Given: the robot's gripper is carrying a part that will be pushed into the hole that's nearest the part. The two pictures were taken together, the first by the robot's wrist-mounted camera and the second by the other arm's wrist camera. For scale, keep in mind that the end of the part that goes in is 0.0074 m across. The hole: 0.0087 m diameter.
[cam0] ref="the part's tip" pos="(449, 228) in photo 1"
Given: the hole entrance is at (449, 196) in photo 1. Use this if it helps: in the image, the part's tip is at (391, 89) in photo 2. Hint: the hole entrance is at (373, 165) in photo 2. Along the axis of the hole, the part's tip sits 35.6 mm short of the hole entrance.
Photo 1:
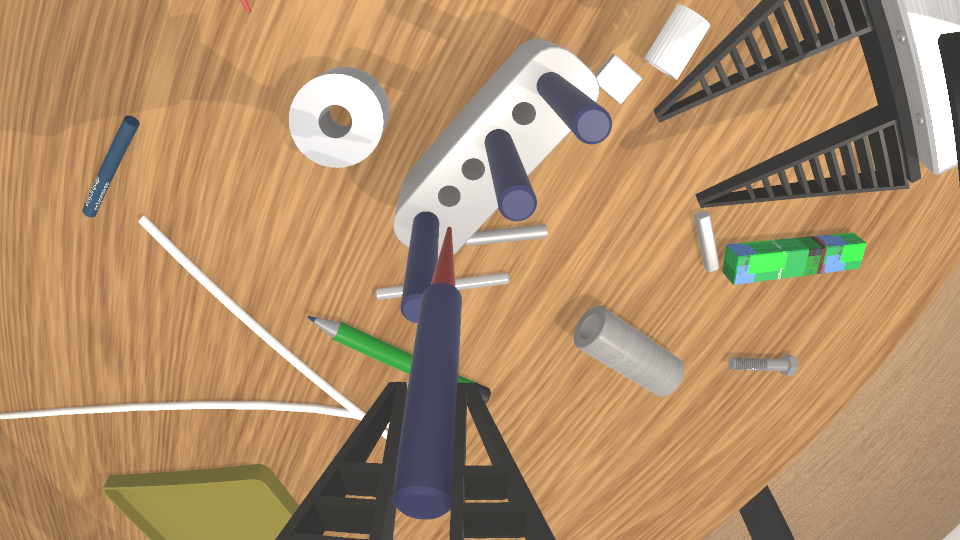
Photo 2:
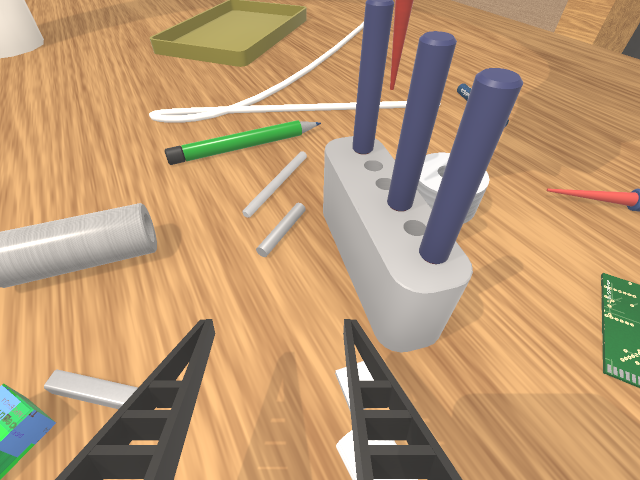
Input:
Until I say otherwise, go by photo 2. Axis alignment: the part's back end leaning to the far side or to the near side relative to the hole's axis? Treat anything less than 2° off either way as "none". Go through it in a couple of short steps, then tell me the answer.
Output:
If it were straight, the part would be seen about 67° from end-on
It's seen about 71° from end-on
Its back end leans 71 - 67 = 4° to the far side, so its tip points to the near side
So: Far side

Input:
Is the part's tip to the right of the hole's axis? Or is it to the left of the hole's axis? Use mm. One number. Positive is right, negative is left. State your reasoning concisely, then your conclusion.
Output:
Tip at (391, 89), hole at (373, 165)
Gap along the axis ≈ 35.6 mm
Pushed straight in, it lands at (378, 167)
Its miss has a component of 5.8 px right
Scale that way ≈ 2.22 px/mm
Offset = 5.8 / 2.22 = 2.6 mm
So: +2.6
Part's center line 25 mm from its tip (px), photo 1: (444, 270)
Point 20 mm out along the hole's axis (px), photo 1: (449, 217)
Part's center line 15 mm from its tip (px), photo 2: (398, 45)
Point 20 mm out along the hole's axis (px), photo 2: (379, 125)
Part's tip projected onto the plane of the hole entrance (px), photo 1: (449, 189)
